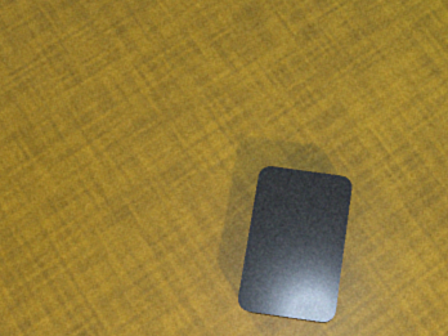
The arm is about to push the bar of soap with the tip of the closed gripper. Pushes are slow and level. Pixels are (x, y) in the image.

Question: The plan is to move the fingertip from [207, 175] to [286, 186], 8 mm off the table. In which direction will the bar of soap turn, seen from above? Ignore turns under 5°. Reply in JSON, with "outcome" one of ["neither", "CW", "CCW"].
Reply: {"outcome": "CW"}
